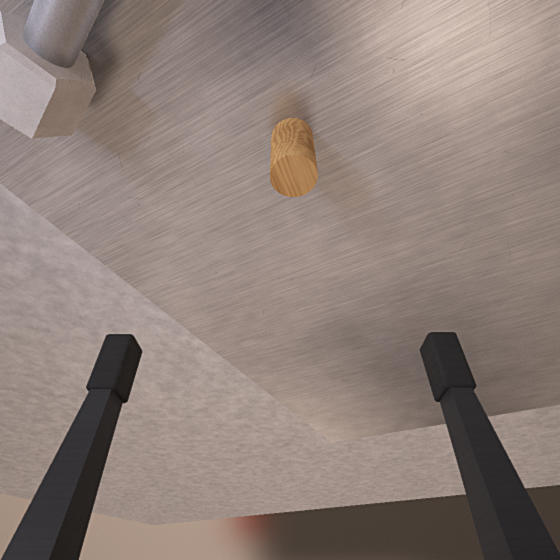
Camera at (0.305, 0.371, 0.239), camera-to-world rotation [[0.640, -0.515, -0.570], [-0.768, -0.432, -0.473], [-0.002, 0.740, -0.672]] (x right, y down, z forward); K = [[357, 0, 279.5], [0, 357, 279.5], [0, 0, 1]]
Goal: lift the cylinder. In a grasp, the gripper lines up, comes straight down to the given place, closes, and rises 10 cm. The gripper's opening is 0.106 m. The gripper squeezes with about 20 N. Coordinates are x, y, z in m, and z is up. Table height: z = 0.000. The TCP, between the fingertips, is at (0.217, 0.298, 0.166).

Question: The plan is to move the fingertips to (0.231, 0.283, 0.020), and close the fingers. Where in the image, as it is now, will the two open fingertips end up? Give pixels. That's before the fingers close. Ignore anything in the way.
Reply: (230, 148) and (394, 146)

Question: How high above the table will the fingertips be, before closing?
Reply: 0.020 m

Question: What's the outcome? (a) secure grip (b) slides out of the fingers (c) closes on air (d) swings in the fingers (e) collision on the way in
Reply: a

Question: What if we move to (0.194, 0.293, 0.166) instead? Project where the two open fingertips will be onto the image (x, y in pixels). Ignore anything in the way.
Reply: (126, 370) and (380, 369)

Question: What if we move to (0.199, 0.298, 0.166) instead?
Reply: (120, 361) and (383, 360)
